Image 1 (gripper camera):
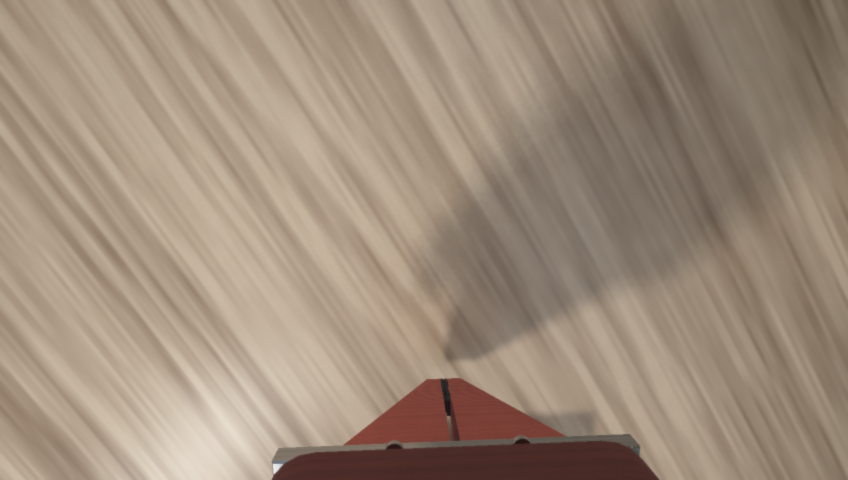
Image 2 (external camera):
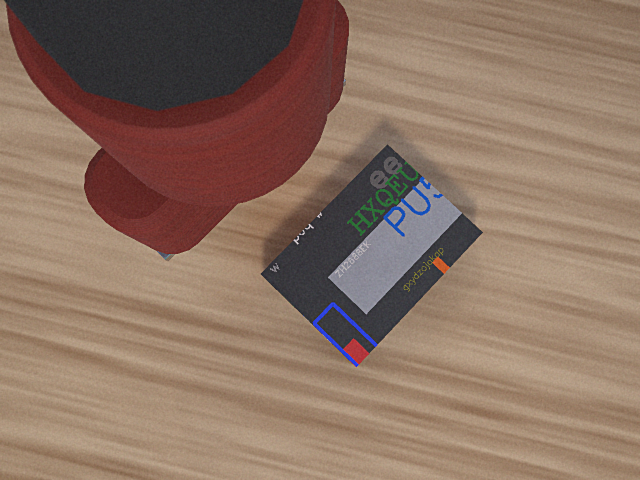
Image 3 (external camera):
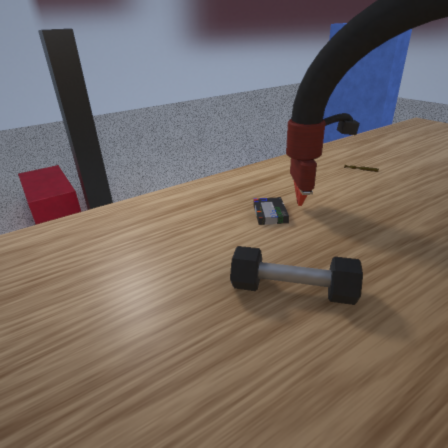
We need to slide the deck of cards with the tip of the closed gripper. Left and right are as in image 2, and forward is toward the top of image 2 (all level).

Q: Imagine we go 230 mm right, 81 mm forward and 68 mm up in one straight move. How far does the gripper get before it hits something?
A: All the way
